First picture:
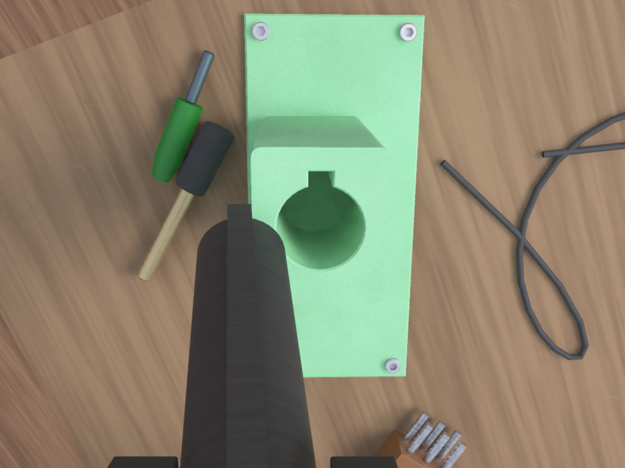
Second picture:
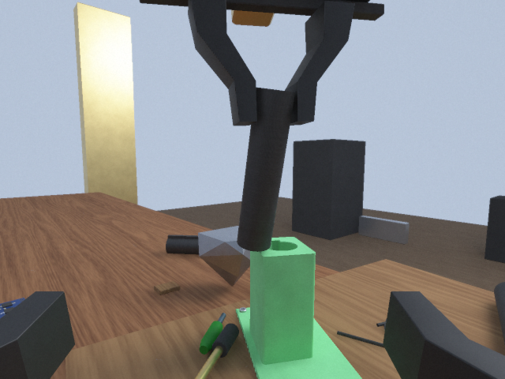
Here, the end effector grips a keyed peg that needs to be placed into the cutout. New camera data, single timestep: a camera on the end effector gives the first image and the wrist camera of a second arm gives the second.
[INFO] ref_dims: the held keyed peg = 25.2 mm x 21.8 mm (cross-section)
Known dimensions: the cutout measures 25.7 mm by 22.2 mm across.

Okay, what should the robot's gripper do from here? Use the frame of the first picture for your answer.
Swing the keyed peg's rear end 5° left and 13° to the near side, pivoting on its tip. Move the keyed peg 19.4 mm right and 6.4 mm to the near side. Then slide it straight in.
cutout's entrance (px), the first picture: (320,228)
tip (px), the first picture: (241,255)
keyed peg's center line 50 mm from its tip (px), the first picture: (246,397)
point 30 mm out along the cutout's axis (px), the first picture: (326,267)
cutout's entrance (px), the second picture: (280,245)
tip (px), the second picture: (253,242)
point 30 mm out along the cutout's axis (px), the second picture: (280,201)
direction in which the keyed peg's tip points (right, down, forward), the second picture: [-0.12, 0.94, 0.31]
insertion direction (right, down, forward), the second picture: [0.00, 0.99, 0.11]
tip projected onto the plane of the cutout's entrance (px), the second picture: (253,249)
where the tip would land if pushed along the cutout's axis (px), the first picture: (242,250)
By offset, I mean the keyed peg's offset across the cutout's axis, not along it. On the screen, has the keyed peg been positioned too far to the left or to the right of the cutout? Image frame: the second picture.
It has been positioned too far to the left.
